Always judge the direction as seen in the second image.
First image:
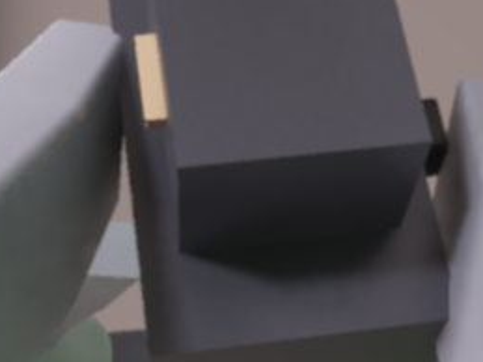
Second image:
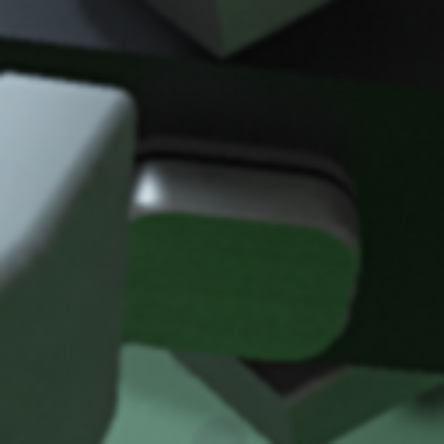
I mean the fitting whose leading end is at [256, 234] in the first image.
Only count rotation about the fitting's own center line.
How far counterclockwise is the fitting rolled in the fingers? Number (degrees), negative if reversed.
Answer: -16
